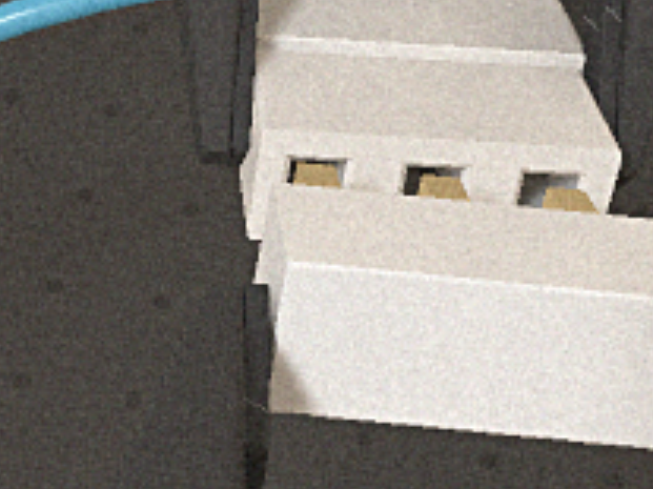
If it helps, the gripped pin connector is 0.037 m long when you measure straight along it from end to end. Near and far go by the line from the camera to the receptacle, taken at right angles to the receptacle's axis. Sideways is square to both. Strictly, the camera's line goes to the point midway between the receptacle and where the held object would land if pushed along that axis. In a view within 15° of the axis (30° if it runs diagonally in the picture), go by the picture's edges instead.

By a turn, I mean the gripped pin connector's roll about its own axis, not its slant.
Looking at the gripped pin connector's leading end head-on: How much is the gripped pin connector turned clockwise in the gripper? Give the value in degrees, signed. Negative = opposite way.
-1.9
